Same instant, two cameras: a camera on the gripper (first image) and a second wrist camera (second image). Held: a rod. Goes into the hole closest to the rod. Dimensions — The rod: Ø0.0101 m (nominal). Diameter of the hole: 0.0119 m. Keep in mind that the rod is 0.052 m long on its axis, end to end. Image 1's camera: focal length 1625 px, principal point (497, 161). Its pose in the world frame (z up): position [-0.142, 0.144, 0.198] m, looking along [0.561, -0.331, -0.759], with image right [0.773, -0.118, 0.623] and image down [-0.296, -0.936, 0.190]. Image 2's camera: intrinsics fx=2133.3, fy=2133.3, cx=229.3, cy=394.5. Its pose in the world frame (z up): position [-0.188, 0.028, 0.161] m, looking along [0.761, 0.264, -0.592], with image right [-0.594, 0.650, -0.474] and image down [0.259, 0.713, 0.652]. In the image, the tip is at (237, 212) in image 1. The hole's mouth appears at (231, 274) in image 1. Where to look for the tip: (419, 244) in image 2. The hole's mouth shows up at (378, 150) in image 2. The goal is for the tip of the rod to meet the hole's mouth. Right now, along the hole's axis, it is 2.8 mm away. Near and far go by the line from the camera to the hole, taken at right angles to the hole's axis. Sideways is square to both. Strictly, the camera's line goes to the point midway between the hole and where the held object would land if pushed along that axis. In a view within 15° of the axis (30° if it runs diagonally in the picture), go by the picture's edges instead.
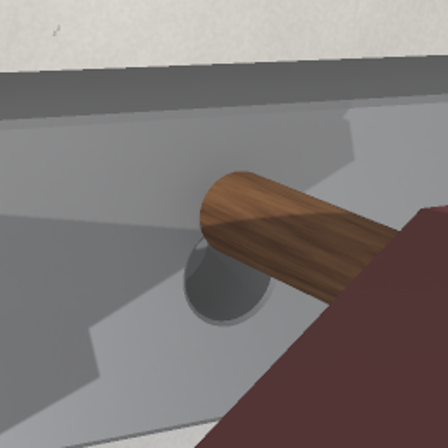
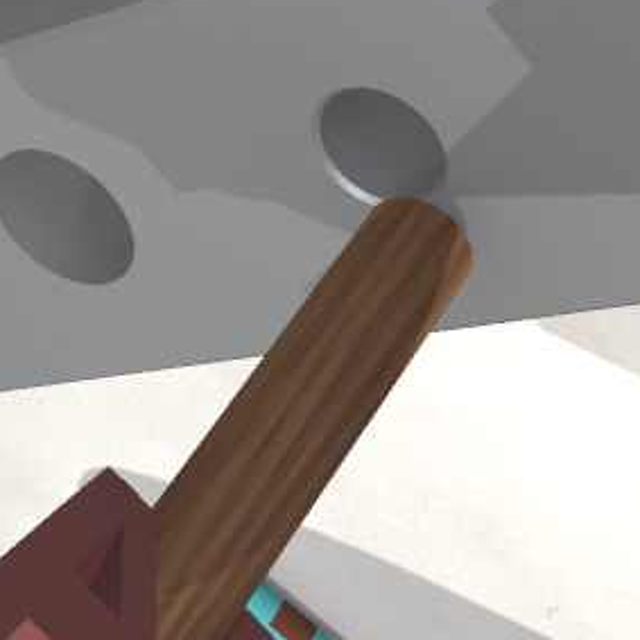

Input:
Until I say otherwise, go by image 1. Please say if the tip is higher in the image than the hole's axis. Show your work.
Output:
Tip at (237, 212), hole at (231, 274)
Gap along the axis ≈ 2.8 mm
Pushed straight in, it lands at (225, 207)
Its miss has a component of 58.1 px up in the image
Scale that way ≈ 8.4 px/mm
Offset = 58.1 / 8.4 = 6.9 mm
So: Yes

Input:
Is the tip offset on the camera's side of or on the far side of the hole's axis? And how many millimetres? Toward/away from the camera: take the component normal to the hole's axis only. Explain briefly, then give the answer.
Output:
Image 1: tip at (237, 212), hole at (231, 274)
Image 2: tip at (419, 244), hole at (378, 150)
Let g be the gap along the axis, d the offset away from image 1's camera, and s the offset downward in image 1
s ≈ -6.9 mm
In image 1 it looks -2.6 mm out along the axis: 0.55 g + 0.83 d + 0.03 s = -2.6
In image 2 it looks 7.7 mm across the axis (right is positive): -0.85 d - 0.52 s = 7.7
Solving: g = 2.9 mm, d = -4.8 mm
So: Camera's side, 4.8 mm

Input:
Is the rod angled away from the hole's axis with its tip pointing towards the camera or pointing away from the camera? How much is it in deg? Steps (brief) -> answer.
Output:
Tip at (237, 212)
20 mm back along its center line: (330, 253)
If it were straight, that would be at (330, 252)
The difference has a component of 0.8 px away from the camera
At about 7.46 px/mm, that's 0.8 / 7.46 = 0.1 mm
Its rear end leans asin(0.1 / 20) = 0° that way
So: 0°

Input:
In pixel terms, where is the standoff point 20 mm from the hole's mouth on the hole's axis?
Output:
(321, 317)

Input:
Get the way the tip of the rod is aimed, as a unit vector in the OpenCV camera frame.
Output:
[-0.62, -0.20, 0.76]

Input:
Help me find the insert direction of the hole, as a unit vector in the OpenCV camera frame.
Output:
[-0.62, -0.19, 0.76]

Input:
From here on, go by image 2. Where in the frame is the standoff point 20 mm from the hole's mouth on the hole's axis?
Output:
(271, 295)

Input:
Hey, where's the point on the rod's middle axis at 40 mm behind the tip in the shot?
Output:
(192, 564)

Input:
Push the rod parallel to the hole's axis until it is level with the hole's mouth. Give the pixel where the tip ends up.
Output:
(432, 224)
